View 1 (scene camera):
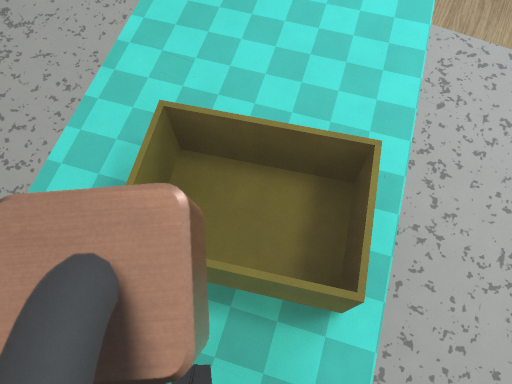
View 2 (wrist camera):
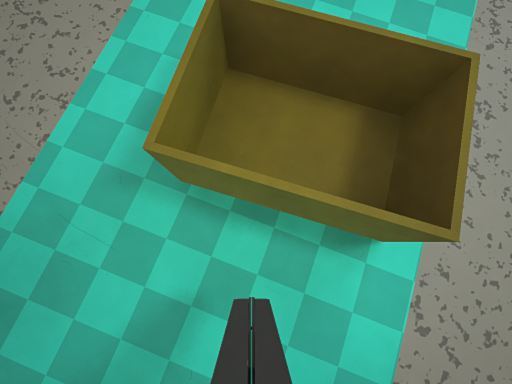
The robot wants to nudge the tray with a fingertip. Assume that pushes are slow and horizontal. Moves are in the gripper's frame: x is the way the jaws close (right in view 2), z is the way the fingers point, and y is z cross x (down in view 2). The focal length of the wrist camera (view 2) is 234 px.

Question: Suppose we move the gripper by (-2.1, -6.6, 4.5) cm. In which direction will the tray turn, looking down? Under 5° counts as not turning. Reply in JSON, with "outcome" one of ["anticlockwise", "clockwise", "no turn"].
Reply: {"outcome": "clockwise"}
